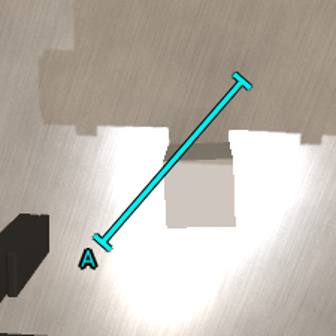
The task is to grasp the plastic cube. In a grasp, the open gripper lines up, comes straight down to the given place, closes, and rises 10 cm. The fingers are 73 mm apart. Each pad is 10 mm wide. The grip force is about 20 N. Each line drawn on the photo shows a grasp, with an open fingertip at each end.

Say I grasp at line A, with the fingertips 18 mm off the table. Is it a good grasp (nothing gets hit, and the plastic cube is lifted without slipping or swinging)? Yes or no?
No
